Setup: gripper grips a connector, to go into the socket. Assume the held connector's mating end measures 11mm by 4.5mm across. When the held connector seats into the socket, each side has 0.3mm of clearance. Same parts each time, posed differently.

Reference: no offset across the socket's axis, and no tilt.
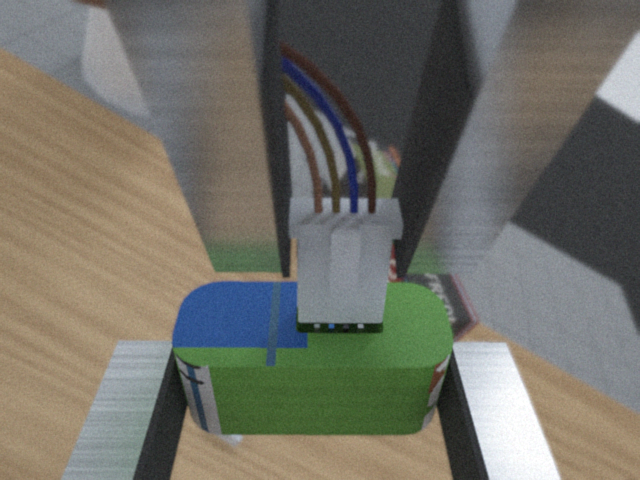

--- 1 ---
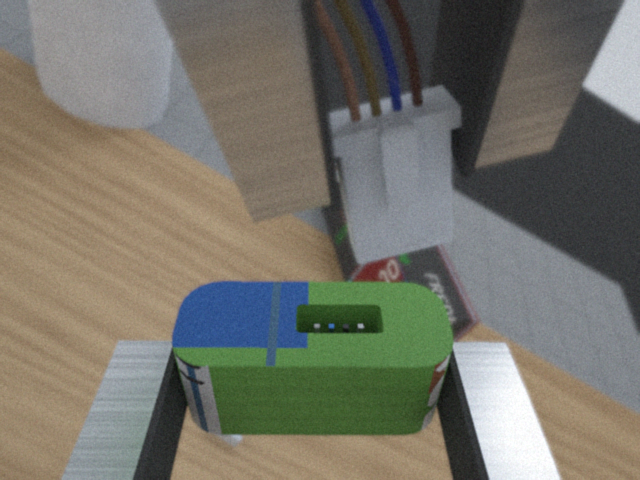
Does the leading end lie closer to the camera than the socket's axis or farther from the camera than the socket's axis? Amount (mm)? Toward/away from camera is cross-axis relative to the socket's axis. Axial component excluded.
Closer, 0.5 mm
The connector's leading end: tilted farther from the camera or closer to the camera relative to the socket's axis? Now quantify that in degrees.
Farther, 3°
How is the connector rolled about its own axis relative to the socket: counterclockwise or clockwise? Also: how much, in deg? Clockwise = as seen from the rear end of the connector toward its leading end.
Counterclockwise, 9°
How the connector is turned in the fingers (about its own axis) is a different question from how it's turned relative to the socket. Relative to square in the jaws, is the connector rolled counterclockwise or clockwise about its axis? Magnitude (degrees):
0°
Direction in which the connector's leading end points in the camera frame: [0.18, 0.74, 0.65]

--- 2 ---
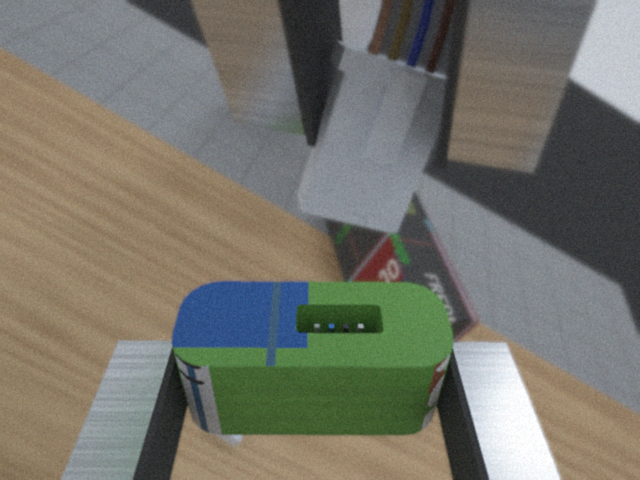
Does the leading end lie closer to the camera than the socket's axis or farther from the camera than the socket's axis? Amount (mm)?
Closer, 1.9 mm
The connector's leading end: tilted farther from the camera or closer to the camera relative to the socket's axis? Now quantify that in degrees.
Closer, 15°
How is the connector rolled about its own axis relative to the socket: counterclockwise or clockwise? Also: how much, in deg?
Counterclockwise, 5°
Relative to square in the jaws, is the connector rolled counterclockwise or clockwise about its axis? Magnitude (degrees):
Counterclockwise, 26°
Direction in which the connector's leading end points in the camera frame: [-0.30, 0.86, 0.41]

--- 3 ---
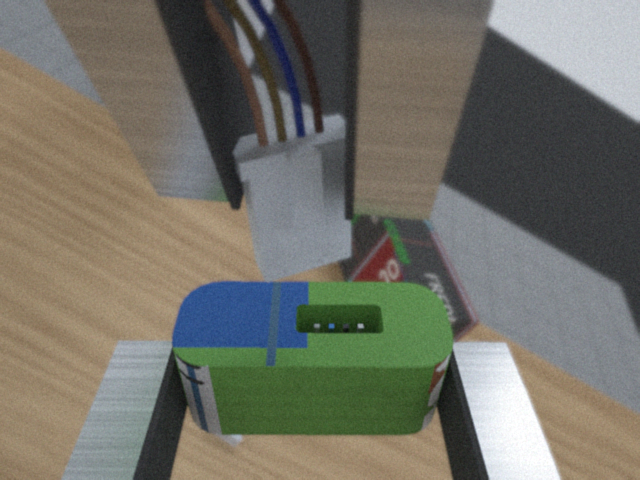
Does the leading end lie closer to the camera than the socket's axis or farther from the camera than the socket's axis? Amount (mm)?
Closer, 0.2 mm
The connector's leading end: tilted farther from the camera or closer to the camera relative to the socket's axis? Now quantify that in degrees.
0°
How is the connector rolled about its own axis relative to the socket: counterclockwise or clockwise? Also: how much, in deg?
Counterclockwise, 22°
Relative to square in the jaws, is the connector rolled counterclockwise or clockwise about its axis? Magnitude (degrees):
Counterclockwise, 29°
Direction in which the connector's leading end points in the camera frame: [0.05, 0.77, 0.64]

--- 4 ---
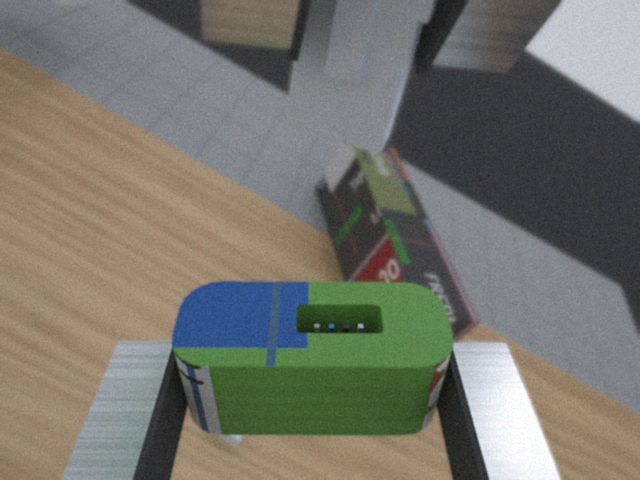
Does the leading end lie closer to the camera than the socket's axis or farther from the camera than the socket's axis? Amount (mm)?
Farther, 4.6 mm
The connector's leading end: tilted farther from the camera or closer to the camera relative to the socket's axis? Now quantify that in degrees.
Farther, 5°
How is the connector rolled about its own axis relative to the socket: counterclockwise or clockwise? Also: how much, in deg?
Clockwise, 20°
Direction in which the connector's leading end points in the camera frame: [-0.16, 0.69, 0.70]

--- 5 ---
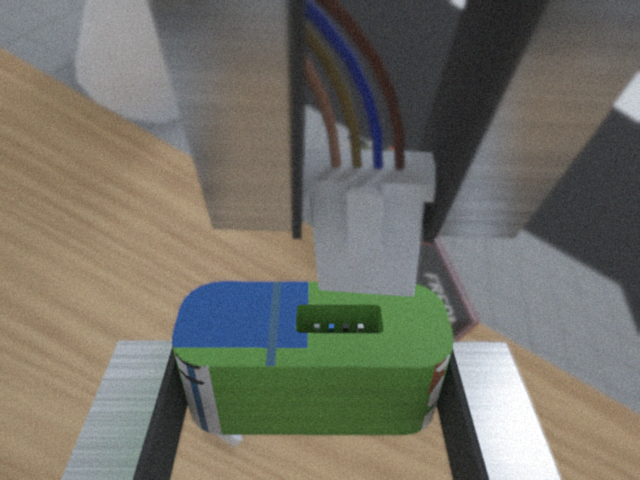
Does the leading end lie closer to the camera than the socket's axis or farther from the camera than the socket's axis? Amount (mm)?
Closer, 3.0 mm
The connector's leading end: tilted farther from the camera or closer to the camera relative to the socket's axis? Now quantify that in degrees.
Farther, 6°
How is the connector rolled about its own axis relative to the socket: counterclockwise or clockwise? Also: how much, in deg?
Clockwise, 8°
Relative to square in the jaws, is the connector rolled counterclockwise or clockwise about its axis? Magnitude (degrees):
Clockwise, 8°
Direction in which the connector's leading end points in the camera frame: [0.06, 0.70, 0.71]

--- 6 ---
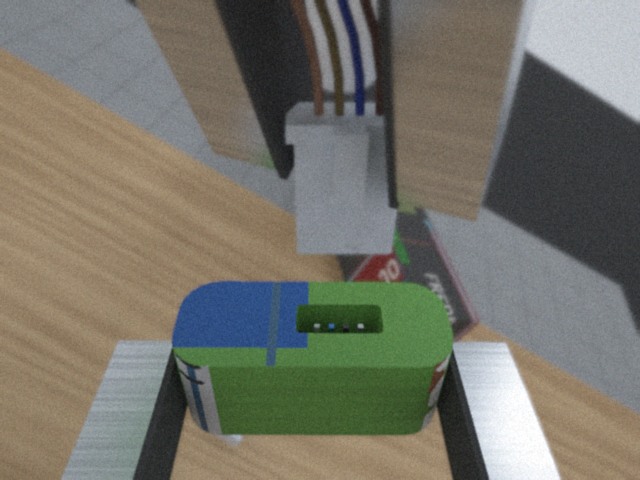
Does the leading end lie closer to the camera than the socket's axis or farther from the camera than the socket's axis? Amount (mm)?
Farther, 0.1 mm
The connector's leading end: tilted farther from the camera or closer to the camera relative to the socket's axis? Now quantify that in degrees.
0°
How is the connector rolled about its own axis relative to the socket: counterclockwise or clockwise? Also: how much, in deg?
0°
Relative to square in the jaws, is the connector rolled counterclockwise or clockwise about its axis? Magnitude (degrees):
Counterclockwise, 24°
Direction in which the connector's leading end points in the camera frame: [-0.01, 0.77, 0.64]

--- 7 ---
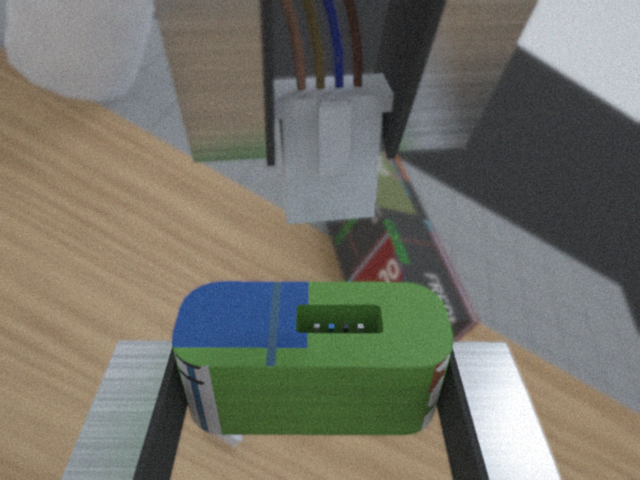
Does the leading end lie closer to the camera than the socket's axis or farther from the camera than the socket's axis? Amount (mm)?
Farther, 5.7 mm
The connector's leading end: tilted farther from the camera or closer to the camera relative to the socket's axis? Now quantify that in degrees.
Farther, 2°
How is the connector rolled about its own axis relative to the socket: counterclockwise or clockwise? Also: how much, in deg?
Counterclockwise, 7°
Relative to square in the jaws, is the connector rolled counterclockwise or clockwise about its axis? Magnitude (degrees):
0°
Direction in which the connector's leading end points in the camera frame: [0.00, 0.75, 0.66]
